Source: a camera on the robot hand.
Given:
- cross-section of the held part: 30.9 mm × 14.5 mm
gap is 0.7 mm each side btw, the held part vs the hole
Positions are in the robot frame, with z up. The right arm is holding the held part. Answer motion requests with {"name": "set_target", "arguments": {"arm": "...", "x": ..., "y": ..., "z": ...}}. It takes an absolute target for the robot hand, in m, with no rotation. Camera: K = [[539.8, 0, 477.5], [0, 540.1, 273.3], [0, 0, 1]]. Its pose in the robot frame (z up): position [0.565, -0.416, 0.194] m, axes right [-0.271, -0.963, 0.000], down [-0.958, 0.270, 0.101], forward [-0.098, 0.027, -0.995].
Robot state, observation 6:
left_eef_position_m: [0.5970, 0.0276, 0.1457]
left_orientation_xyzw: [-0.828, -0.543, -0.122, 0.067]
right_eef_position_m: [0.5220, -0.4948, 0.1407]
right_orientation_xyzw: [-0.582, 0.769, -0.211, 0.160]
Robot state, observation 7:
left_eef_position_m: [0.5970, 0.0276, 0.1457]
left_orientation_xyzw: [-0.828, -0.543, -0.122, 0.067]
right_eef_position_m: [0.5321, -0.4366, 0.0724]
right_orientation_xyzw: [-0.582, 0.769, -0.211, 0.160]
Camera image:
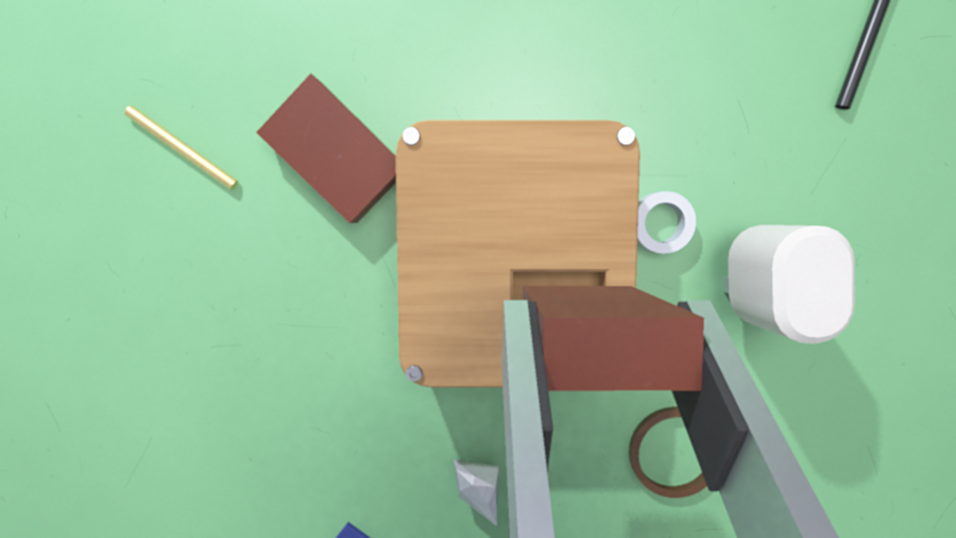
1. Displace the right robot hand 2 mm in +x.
{"name": "set_target", "arguments": {"arm": "right", "x": 0.5341, "y": -0.4366, "z": 0.0724}}
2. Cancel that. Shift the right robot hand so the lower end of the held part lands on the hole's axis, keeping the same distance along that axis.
{"name": "set_target", "arguments": {"arm": "right", "x": 0.5323, "y": -0.4366, "z": 0.0724}}
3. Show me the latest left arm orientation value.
[-0.828, -0.543, -0.122, 0.067]
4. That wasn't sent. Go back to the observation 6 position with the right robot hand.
{"name": "set_target", "arguments": {"arm": "right", "x": 0.5220, "y": -0.4948, "z": 0.1407}}
